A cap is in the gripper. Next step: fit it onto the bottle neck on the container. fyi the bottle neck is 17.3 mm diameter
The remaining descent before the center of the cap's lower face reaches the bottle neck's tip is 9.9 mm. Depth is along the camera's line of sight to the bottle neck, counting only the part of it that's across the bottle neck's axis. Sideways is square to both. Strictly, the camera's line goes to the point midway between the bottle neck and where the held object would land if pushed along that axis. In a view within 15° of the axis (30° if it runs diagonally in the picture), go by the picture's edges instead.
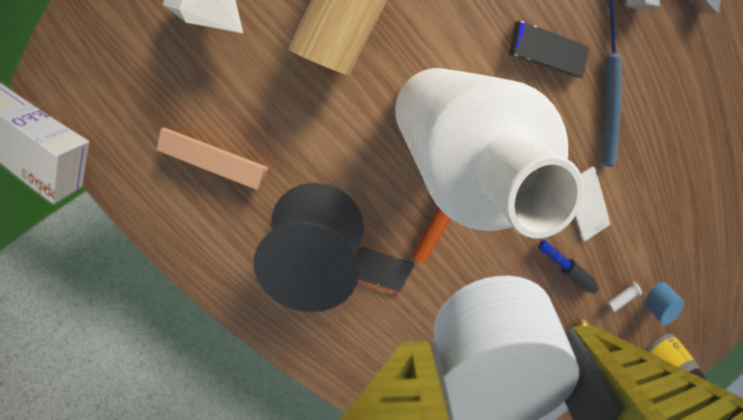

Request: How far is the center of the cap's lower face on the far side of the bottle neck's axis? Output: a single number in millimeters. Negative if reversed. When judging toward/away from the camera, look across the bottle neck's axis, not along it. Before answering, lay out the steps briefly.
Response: Leading end at [494, 325], bottle neck at [547, 199]
Gap along the axis ≈ 9.9 mm
Pushed straight on, it lands at [480, 293]
Its miss has a component of 36.6 px away from the camera
Scale that way ≈ 3.86 px/mm
Offset = 36.6 / 3.86 = 9.5 mm
Final answer: 9.5
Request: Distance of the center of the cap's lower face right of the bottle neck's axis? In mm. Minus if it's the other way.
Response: -22.0
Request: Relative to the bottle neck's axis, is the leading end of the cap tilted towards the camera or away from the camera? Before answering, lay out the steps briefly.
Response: Leading end at [494, 325]
10 mm back along its center line: [502, 363]
If it were straight, that would be at [510, 363]
The difference has a component of 3.2 px towards the camera
At about 3.48 px/mm, that's 3.2 / 3.48 = 0.9 mm
Its tail end leans asin(0.9 / 10) = 5° that way, so its leading end points away from the camera
Final answer: Away
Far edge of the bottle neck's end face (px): [563, 229]
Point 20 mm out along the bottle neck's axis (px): [603, 252]
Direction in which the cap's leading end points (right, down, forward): [0.12, -0.40, 0.91]
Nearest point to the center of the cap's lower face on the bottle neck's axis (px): [572, 222]
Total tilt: 8°
